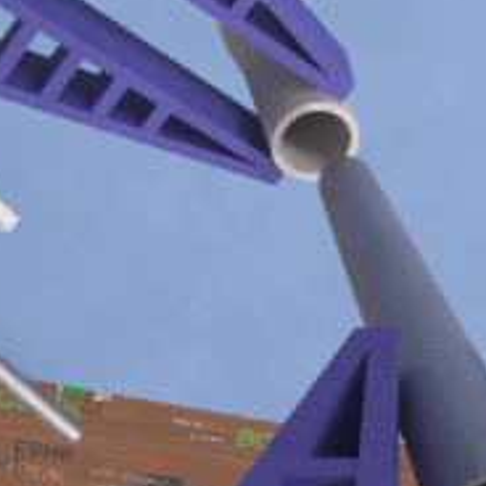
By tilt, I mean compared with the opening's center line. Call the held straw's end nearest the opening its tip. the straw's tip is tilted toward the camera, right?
no
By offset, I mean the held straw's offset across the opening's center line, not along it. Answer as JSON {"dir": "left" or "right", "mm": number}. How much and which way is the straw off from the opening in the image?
{"dir": "right", "mm": 2.2}
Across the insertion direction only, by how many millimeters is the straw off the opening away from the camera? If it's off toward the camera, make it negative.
+3.7 mm
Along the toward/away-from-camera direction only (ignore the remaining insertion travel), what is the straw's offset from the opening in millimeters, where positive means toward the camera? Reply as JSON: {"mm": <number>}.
{"mm": -3.7}
